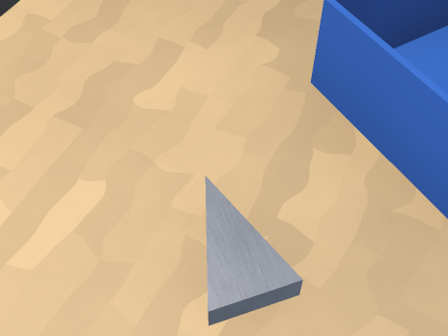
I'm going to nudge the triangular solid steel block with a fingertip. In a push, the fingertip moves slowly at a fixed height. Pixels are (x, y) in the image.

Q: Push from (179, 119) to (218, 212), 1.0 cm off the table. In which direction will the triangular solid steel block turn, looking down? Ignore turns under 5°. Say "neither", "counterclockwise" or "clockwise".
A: neither
